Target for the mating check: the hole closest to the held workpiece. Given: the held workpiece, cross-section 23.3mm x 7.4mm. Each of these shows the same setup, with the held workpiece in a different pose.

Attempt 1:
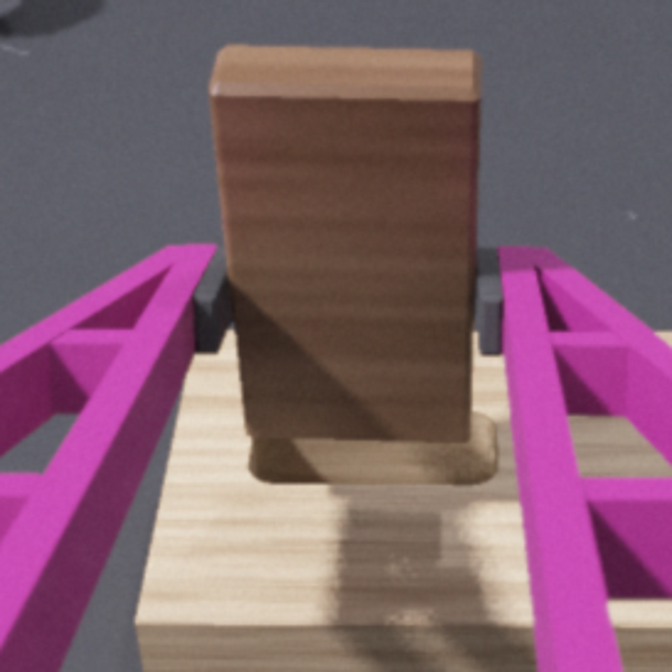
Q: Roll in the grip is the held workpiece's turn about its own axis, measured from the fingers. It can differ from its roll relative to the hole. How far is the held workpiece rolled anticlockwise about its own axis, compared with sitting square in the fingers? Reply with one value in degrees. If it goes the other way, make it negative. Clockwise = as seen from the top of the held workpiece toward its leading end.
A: -2
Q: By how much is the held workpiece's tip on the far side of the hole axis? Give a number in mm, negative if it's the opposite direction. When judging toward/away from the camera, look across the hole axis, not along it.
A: -7.2
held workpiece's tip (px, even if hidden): (359, 419)

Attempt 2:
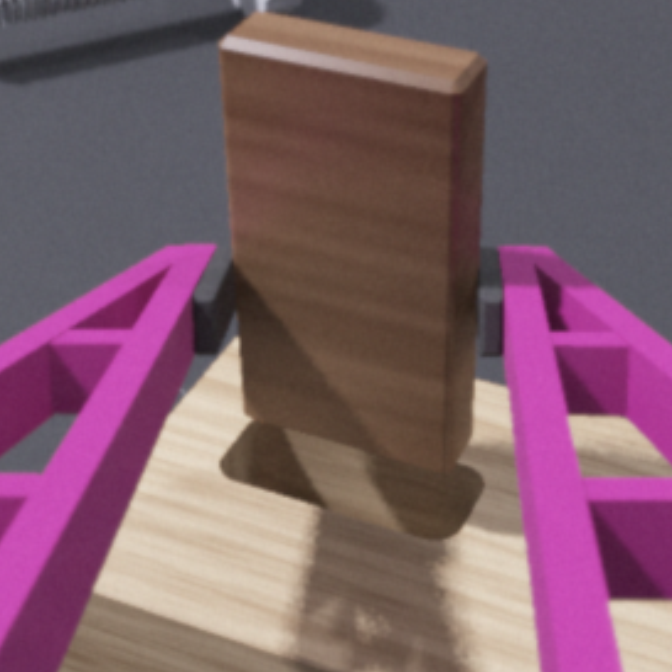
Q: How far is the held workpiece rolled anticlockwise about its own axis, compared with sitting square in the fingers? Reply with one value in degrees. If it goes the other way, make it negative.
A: -22
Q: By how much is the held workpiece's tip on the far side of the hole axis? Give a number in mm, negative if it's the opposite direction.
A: -1.3
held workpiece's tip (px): (357, 428)

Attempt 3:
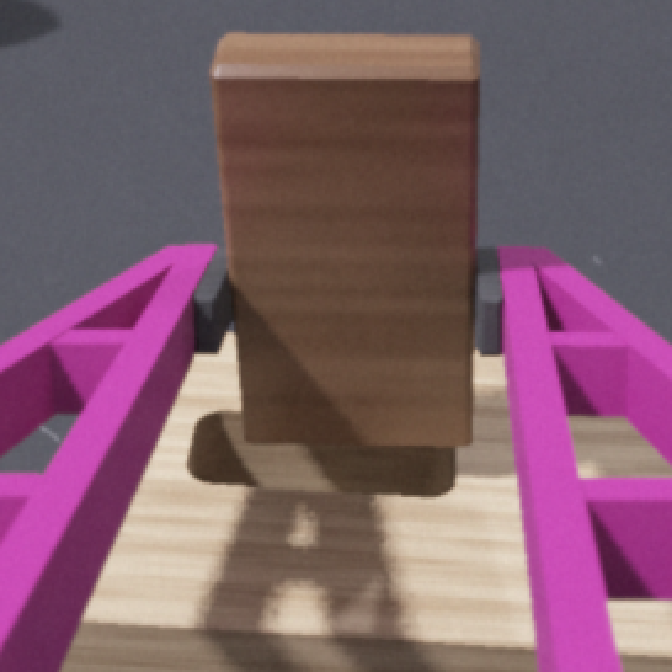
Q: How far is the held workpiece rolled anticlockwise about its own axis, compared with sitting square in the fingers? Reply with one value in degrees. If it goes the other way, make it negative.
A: -1
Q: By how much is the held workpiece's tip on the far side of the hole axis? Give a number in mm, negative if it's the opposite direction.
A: 0.3
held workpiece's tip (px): (359, 426)

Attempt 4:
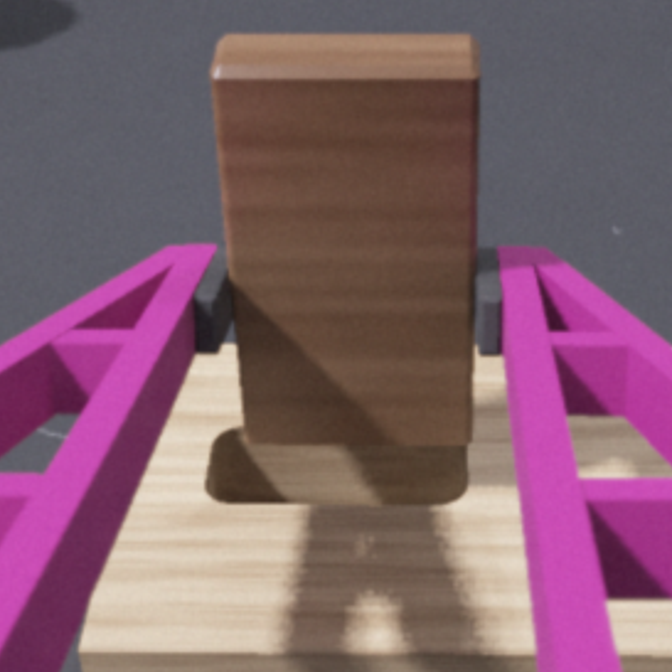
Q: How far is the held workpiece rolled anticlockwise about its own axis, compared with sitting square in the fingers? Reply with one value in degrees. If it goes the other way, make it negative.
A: 0
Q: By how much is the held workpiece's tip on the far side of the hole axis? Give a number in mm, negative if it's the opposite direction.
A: -1.7
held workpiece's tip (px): (359, 426)

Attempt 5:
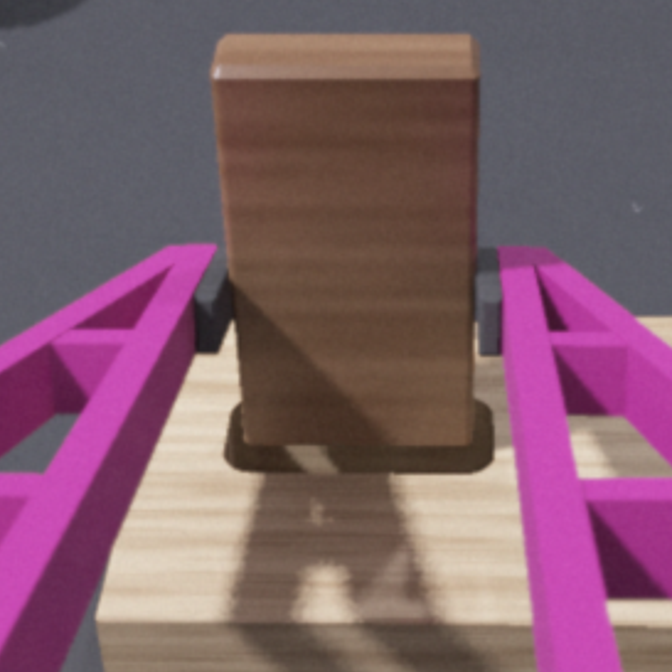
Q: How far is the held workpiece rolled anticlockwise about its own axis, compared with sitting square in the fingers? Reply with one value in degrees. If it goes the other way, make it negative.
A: 0
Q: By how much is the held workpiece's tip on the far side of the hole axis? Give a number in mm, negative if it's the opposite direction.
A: 0.0
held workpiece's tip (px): (359, 426)

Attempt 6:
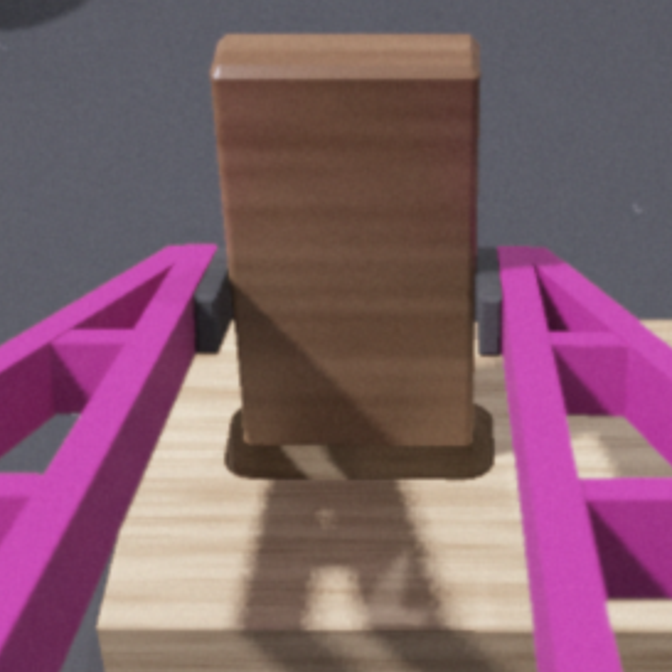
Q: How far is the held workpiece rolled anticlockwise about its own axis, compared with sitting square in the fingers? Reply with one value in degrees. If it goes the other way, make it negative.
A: 0
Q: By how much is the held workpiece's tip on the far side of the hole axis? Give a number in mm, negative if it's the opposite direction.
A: 0.0
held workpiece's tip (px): (359, 426)

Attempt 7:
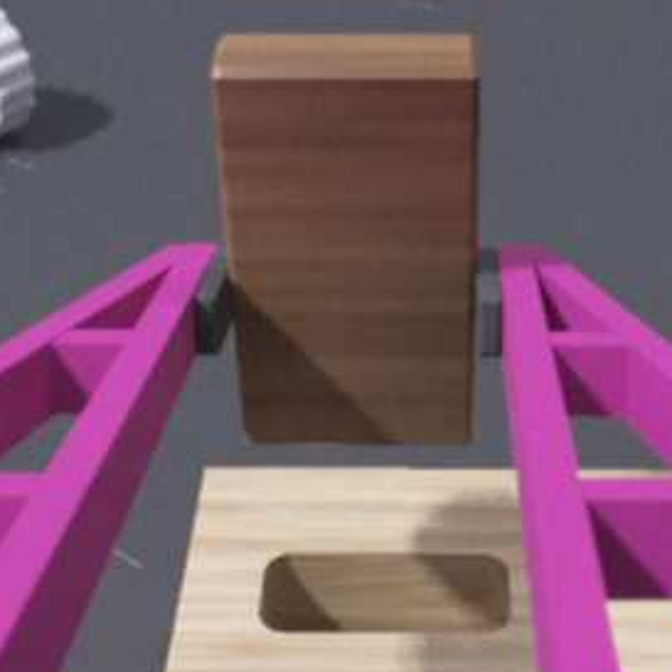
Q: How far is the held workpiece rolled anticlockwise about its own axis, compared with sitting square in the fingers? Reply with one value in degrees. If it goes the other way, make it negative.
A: 0
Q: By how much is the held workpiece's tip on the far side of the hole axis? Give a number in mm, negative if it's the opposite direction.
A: 0.7
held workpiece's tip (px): (360, 426)
